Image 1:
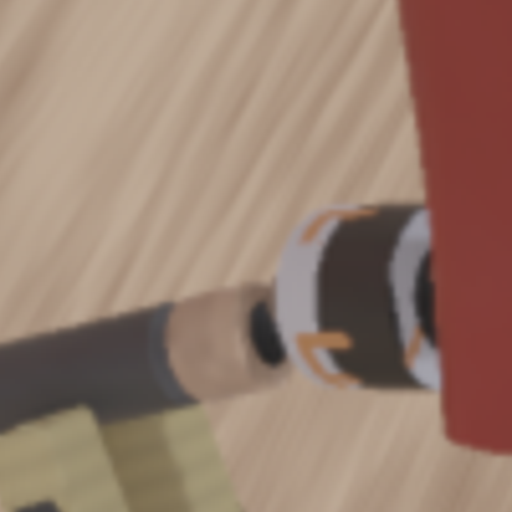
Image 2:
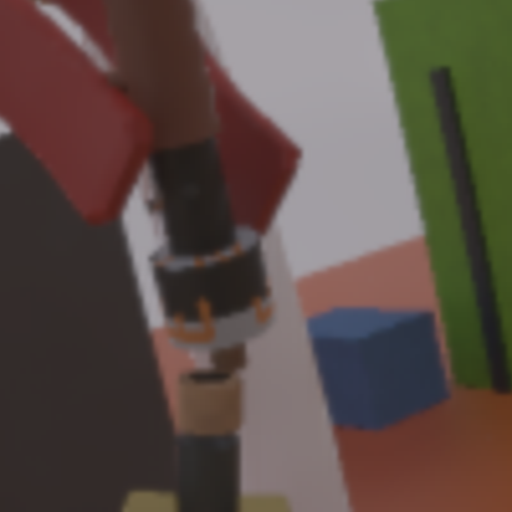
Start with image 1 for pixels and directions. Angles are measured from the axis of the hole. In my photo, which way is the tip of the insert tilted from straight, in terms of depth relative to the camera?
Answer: Away from the camera
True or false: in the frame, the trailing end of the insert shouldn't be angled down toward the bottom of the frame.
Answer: True
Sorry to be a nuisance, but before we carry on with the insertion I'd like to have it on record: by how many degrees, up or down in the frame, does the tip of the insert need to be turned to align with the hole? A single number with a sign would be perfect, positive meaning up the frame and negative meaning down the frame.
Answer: -10°
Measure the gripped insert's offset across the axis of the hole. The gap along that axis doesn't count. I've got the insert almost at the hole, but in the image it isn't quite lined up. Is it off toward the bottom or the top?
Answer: top
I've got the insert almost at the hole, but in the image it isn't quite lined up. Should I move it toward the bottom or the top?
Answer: bottom
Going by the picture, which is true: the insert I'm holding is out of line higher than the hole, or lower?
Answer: higher
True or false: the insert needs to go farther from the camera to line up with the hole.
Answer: False
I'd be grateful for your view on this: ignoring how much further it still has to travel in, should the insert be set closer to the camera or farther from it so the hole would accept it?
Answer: closer
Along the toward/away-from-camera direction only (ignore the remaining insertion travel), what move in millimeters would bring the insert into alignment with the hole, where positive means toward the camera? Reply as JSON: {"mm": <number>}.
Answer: {"mm": 3}
